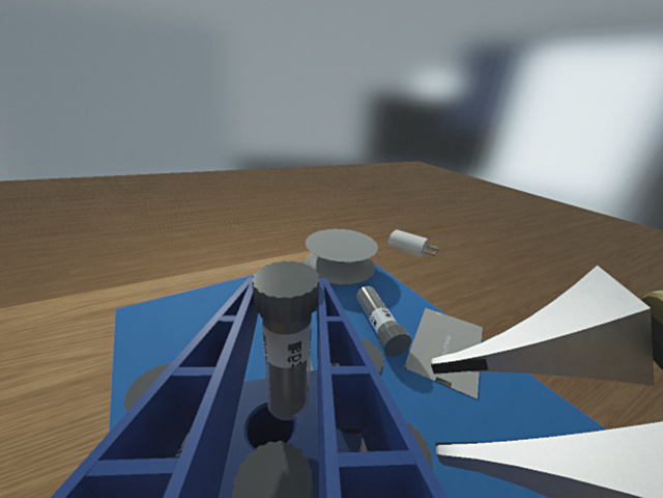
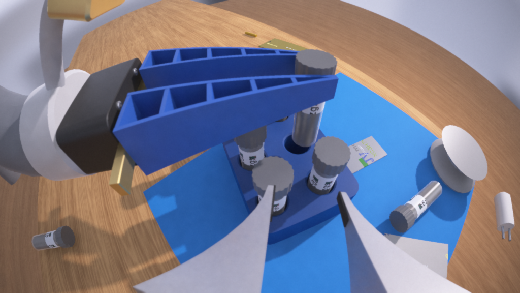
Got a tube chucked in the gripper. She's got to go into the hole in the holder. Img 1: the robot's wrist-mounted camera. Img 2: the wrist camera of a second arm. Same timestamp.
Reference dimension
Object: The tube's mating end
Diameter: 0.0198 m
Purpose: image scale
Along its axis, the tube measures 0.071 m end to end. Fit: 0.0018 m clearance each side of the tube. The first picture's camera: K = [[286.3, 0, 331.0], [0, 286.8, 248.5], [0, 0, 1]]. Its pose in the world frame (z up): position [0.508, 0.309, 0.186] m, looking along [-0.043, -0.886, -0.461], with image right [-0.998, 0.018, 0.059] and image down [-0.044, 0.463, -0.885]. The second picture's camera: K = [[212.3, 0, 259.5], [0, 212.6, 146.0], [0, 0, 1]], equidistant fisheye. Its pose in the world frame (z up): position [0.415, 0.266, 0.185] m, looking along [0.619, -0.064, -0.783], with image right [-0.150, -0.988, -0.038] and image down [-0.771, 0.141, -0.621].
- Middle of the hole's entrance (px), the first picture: (270, 425)
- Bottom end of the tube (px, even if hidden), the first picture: (288, 401)
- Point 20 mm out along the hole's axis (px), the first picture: (268, 399)
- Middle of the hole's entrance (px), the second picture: (297, 142)
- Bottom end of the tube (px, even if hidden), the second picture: (304, 138)
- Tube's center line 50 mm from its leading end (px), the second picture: (312, 87)
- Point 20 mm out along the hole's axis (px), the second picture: (299, 127)
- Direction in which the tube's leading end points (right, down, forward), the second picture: [0.04, 0.62, 0.78]
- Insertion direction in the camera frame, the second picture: [0.04, 0.62, 0.78]
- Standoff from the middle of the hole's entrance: 16.6 mm
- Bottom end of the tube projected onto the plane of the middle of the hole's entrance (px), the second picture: (301, 150)
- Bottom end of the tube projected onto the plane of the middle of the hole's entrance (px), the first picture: (288, 422)
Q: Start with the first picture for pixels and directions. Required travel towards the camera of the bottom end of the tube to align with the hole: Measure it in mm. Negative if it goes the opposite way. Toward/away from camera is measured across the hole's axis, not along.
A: 0.2
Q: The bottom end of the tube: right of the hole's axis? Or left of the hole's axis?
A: Right
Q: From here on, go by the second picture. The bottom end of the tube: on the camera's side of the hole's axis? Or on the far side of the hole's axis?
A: Camera's side
